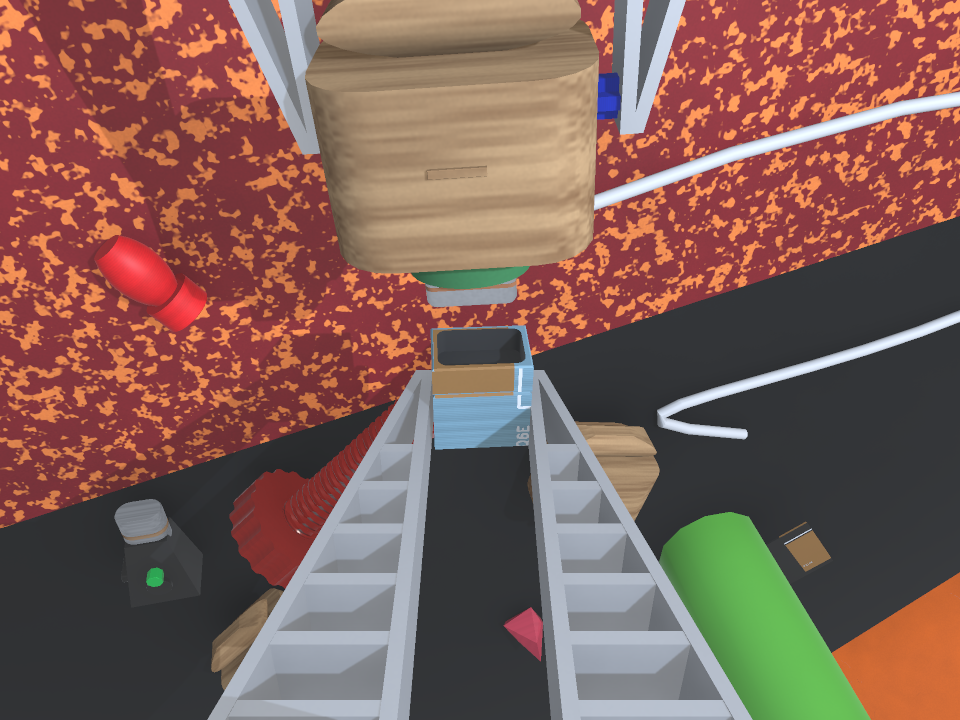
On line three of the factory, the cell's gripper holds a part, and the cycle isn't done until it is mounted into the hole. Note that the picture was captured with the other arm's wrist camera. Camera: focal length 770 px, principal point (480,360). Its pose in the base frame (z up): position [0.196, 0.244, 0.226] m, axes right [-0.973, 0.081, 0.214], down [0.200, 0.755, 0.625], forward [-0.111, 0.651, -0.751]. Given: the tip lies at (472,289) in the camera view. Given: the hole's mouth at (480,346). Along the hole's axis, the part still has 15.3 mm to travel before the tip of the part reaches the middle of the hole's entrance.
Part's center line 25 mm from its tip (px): (462,174)
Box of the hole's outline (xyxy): [436, 327, 526, 365]
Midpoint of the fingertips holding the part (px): (471,130)
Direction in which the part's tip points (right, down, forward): [0.06, 0.78, 0.62]
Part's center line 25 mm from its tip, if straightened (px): (472,174)
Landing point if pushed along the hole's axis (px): (472,349)
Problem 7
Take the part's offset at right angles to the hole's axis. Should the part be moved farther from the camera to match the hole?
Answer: Yes
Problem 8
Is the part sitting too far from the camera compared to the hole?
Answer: No
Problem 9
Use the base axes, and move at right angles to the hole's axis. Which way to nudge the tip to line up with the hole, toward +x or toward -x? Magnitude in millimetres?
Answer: -x, 2.0 mm
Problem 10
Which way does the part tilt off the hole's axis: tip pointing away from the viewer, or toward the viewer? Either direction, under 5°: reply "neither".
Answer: neither
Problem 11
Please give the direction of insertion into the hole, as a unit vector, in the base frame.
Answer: [0.10, 1.00, 0.02]
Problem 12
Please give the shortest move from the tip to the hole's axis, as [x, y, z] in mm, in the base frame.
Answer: [-2.0, 0.2, -0.9]
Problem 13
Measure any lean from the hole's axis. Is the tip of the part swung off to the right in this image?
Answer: Yes.
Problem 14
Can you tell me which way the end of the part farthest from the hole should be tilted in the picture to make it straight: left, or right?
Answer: Right
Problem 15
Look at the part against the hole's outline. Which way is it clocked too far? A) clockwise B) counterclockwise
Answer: A
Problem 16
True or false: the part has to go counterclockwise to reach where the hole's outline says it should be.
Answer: True.
